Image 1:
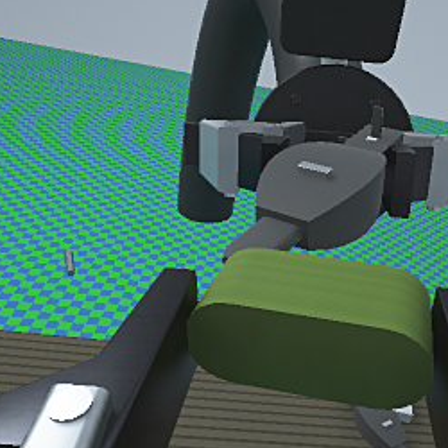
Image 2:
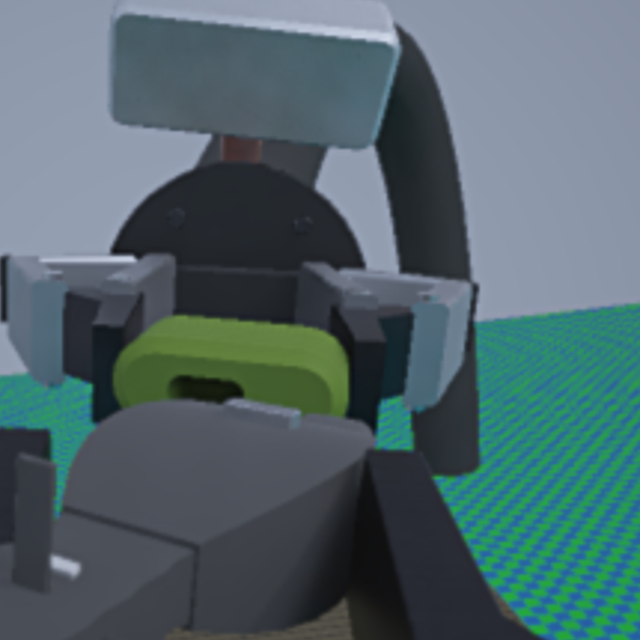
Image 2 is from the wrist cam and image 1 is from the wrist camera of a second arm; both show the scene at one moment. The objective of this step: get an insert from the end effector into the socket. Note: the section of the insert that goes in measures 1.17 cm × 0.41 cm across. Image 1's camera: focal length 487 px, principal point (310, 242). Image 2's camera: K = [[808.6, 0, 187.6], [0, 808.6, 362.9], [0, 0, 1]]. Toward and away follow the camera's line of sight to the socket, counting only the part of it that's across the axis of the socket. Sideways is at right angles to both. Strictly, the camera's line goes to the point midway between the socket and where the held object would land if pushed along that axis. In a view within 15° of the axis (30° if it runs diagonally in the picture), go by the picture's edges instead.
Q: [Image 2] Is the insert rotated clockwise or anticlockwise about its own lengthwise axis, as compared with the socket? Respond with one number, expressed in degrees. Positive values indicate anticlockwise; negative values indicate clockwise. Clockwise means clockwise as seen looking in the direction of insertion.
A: 0

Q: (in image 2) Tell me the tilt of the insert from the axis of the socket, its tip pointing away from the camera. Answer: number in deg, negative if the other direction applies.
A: 1
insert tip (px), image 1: (237, 266)
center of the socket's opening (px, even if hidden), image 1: (341, 291)
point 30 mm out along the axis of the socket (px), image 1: (358, 224)
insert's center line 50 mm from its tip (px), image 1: (339, 176)
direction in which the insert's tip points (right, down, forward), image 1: [-0.48, 0.48, -0.74]
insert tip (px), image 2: (341, 427)
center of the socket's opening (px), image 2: (205, 393)
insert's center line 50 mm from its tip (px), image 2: (194, 521)
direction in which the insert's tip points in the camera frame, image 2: [0.47, -0.13, 0.87]
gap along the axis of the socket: 5.4 mm
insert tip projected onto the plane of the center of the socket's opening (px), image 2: (342, 416)
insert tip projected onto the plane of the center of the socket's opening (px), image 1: (229, 280)

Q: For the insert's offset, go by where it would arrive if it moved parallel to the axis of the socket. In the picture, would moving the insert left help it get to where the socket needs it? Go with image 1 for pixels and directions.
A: No

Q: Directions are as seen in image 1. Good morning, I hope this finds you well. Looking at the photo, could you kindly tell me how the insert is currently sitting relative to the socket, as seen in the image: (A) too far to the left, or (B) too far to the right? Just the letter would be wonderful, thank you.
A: A
